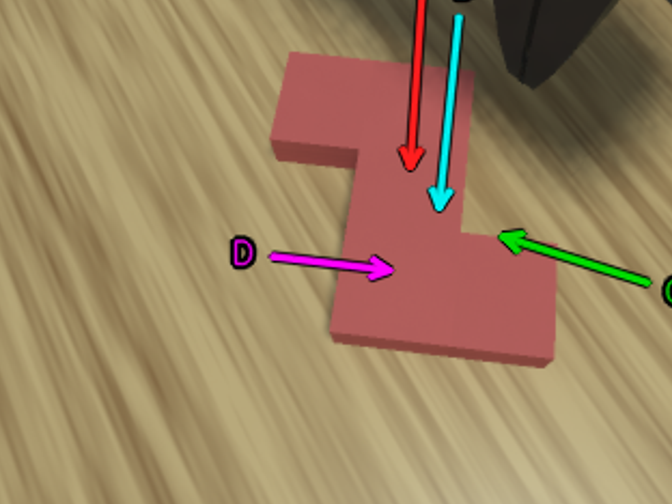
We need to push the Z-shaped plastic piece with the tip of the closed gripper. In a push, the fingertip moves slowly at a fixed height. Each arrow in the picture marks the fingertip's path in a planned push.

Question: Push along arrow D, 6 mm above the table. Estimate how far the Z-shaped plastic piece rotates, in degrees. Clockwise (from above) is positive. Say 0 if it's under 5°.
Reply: -20
